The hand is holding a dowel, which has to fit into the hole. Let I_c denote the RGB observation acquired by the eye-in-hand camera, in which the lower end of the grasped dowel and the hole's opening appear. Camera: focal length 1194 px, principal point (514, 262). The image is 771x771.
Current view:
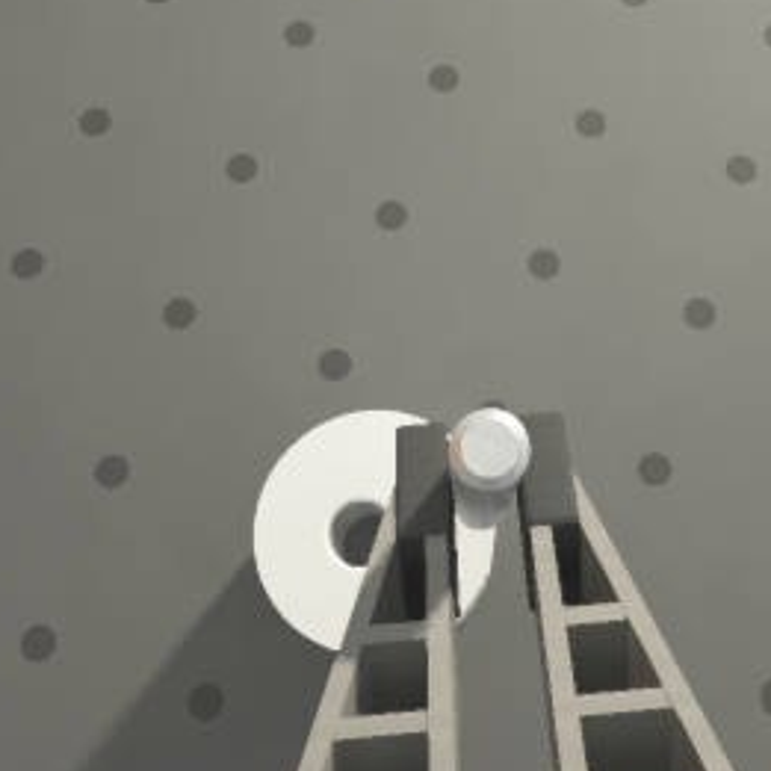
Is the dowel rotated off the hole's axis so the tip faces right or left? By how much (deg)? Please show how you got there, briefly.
Tip at (479, 504)
50 mm back along its center line: (486, 467)
If it were straight, that would be at (478, 451)
The difference has a component of 8.3 px right
At about 9.59 px/mm, that's 8.3 / 9.59 = 0.9 mm
Its rear end leans asin(0.9 / 50) = 1° that way, so its tip points left
Answer: 1° left
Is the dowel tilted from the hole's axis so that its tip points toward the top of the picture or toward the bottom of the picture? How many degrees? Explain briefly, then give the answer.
Tip at (479, 504)
50 mm back along its center line: (486, 467)
If it were straight, that would be at (478, 451)
The difference has a component of 16.2 px toward the bottom of the picture
At about 9.61 px/mm, that's 16.2 / 9.61 = 1.7 mm
Its rear end leans asin(1.7 / 50) = 2° that way, so its tip points toward the top of the picture
Answer: 2° up
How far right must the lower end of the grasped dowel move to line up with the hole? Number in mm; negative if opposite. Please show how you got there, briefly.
Tip at (479, 504), hole at (360, 534)
Gap along the axis ≈ 6.1 mm
Pushed straight in, it lands at (479, 509)
Its miss has a component of 119.0 px right
Scale that way ≈ 6.74 px/mm
Offset = 119.0 / 6.74 = 17.7 mm
Answer: -17.7
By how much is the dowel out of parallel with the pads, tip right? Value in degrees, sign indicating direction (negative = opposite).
-1
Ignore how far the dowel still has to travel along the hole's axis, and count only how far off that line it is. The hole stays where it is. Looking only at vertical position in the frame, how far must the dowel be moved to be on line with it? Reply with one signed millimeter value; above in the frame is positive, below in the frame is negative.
-3.7 mm
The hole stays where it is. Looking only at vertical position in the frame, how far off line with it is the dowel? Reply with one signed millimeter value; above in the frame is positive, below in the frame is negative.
+3.7 mm
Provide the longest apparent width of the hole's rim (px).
67
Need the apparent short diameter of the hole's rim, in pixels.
64
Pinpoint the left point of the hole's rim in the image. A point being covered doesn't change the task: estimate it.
(327, 534)
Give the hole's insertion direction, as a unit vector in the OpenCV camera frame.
[-0.02, 0.30, 0.95]
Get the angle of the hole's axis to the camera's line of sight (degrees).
8
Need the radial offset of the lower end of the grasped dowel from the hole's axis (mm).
18.0
